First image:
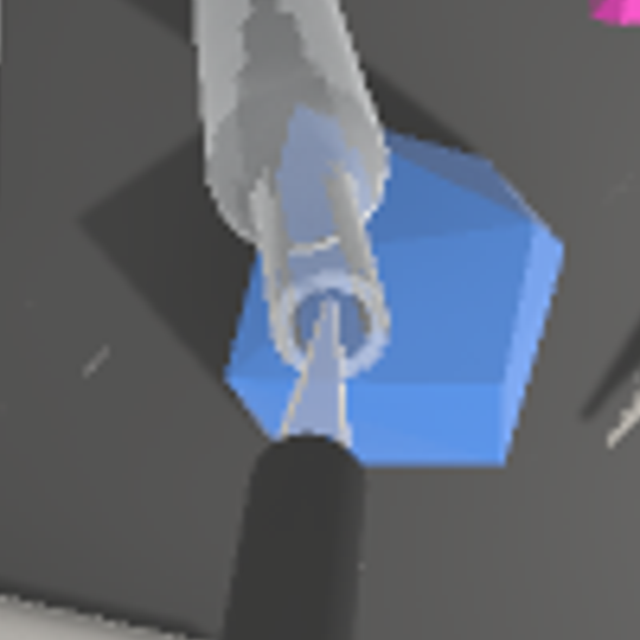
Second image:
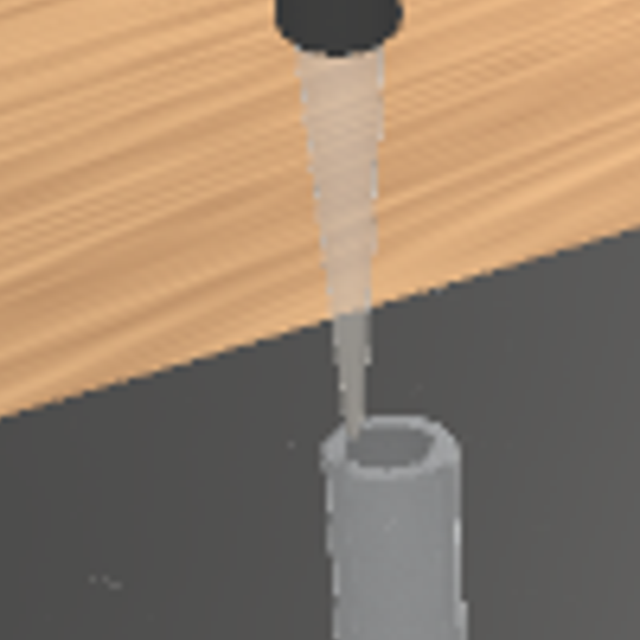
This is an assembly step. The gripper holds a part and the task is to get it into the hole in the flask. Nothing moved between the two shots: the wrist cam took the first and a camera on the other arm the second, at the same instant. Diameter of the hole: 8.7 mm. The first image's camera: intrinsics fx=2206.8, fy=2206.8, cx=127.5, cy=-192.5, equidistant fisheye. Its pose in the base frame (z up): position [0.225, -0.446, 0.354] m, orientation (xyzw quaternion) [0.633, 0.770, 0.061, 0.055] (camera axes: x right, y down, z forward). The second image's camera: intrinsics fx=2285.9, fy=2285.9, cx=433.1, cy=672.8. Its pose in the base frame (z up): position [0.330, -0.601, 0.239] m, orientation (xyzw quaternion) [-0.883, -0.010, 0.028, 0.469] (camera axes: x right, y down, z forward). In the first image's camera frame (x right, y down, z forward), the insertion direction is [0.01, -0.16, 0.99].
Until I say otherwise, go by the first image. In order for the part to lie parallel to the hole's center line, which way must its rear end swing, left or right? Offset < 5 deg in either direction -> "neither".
right

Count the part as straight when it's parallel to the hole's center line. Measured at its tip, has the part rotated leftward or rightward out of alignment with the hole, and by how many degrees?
Rightward, 7.2°

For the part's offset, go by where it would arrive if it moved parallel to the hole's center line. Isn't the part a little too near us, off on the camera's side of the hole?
Yes

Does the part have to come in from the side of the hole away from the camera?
No
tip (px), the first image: (330, 305)
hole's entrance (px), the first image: (330, 326)
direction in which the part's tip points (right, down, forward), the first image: [0.13, -0.18, 0.98]
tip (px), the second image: (354, 432)
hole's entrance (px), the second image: (389, 446)
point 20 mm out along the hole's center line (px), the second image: (378, 251)
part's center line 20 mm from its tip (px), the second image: (347, 248)
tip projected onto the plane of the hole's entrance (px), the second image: (355, 451)
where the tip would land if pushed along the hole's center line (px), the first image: (328, 298)

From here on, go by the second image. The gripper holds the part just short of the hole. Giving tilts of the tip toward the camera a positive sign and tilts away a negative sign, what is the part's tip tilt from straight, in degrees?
-7.1°

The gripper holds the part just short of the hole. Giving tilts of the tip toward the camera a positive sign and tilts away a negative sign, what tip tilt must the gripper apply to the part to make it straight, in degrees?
+7.1°

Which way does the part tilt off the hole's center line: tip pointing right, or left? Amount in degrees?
1.5 deg left
